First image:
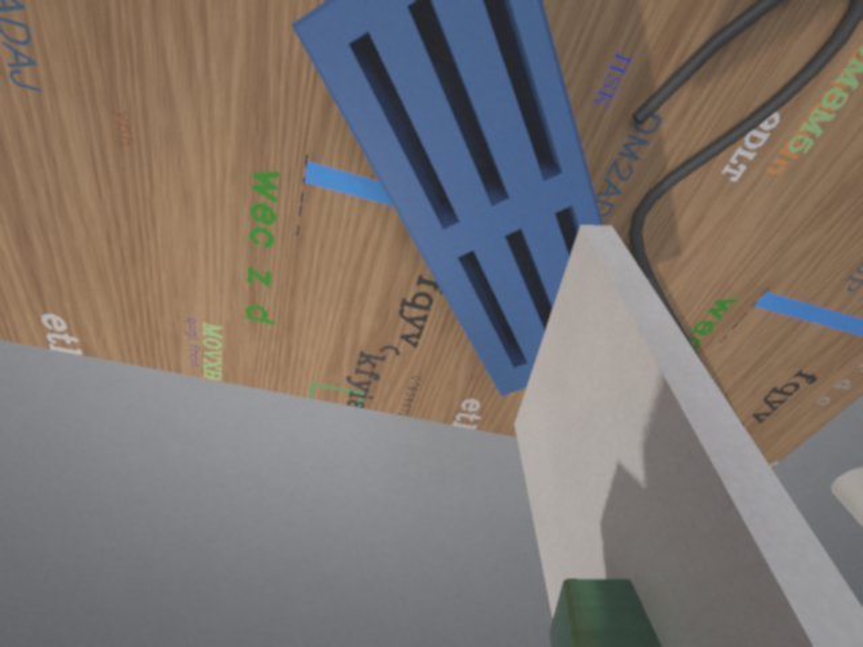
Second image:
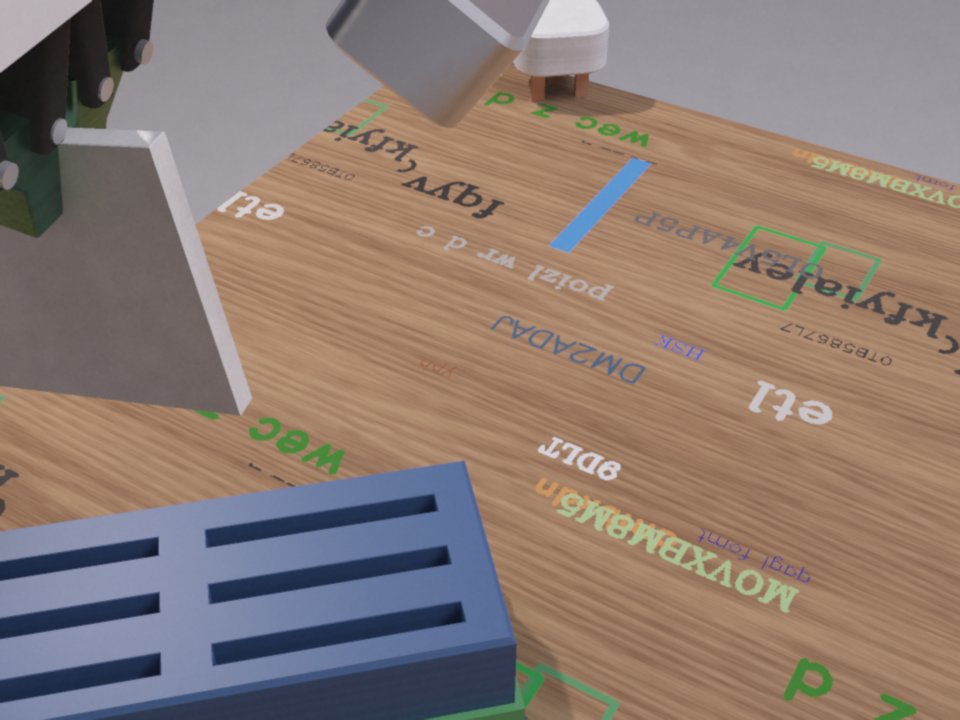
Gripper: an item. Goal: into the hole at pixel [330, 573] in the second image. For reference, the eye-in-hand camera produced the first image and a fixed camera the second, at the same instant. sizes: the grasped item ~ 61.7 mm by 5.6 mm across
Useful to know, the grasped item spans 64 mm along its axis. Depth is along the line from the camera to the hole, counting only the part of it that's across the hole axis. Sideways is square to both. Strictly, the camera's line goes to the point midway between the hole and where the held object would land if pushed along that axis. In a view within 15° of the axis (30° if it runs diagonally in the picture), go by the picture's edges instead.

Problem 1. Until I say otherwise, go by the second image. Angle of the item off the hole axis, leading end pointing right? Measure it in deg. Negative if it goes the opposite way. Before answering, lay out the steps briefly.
Leading end at (121, 392)
30 mm back along its center line: (75, 281)
If it were straight, that would be at (92, 283)
The difference has a component of 17.7 px left
At about 5.14 px/mm, that's 17.7 / 5.14 = 3.4 mm
Its tail end leans asin(3.4 / 30) = 7° that way, so its leading end points right
So: +7
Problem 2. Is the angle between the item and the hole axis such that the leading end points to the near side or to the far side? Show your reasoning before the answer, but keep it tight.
If it were straight, the item would be seen about 50° from end-on
It's seen about 54° from end-on
Its tail end leans 54 - 50 = 4° to the far side, so its leading end points to the near side
So: Near side
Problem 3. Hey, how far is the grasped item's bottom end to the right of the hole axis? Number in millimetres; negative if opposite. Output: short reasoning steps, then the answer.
Leading end at (121, 392), hole at (330, 573)
Gap along the axis ≈ 69.4 mm
Pushed straight in, it lands at (173, 592)
Its miss has a component of 157.8 px left
Scale that way ≈ 3.97 px/mm
Offset = 157.8 / 3.97 = 39.7 mm
So: -39.7
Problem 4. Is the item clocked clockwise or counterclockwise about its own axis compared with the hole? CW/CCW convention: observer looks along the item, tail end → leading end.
Clockwise
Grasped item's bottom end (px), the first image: (552, 346)
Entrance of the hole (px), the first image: (464, 113)
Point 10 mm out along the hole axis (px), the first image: (467, 119)
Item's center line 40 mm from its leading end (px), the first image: (611, 528)
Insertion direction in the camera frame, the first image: [-0.01, -0.59, 0.81]
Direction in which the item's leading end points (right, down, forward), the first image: [-0.02, -0.69, 0.73]
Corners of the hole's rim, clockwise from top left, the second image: (208, 584), (446, 545), (451, 563), (209, 603)
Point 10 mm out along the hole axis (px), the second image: (327, 548)
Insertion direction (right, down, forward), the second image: [0.00, 0.76, 0.66]
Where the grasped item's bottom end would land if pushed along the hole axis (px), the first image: (503, 226)
